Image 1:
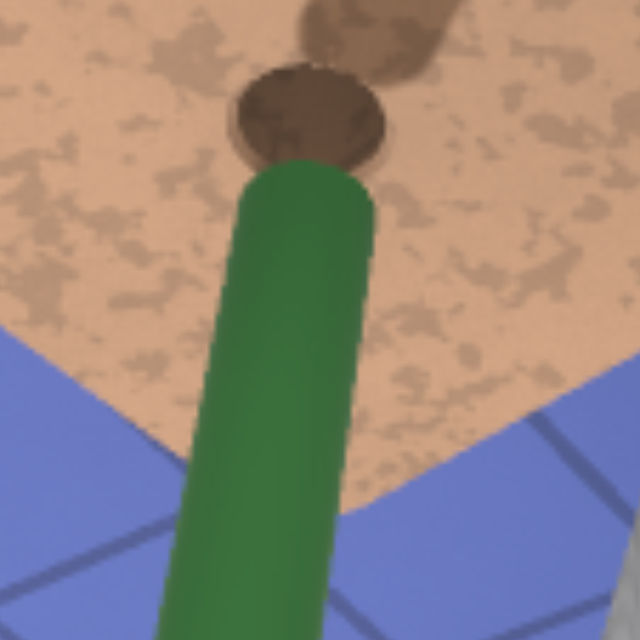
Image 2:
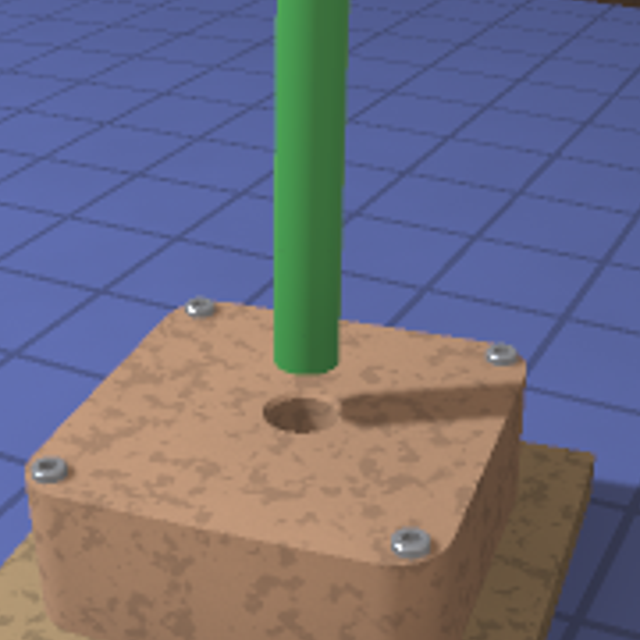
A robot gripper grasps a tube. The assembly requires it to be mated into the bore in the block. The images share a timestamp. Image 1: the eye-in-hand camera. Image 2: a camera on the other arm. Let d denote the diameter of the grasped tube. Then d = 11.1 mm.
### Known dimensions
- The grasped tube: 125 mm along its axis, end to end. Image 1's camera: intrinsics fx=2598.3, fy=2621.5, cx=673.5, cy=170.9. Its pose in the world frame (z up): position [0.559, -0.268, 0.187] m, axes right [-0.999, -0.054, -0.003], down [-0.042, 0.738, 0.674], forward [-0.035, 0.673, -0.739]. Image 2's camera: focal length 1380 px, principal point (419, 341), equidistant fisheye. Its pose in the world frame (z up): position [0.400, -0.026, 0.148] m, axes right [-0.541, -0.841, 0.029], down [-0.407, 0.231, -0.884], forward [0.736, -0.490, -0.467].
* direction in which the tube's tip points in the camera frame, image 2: [-0.05, 0.89, 0.45]

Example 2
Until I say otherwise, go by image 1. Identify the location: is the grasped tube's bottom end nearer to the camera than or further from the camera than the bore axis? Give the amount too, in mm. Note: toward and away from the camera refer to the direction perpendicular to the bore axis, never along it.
0 mm

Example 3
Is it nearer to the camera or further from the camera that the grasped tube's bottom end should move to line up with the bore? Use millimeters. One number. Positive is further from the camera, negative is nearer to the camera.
0
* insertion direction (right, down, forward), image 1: [0.00, -0.67, 0.74]
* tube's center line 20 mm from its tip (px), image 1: (278, 395)
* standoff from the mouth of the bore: 11 mm
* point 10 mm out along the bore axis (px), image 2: (302, 361)
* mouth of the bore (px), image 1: (310, 128)

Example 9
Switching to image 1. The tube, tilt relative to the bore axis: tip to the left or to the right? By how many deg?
0°

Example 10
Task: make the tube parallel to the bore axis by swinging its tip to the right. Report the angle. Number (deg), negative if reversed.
0
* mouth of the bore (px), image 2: (303, 411)
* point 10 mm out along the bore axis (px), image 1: (297, 211)
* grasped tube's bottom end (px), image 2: (306, 359)
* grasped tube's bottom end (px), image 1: (307, 213)
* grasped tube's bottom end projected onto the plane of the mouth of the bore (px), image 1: (321, 125)
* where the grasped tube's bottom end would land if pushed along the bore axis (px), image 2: (307, 413)
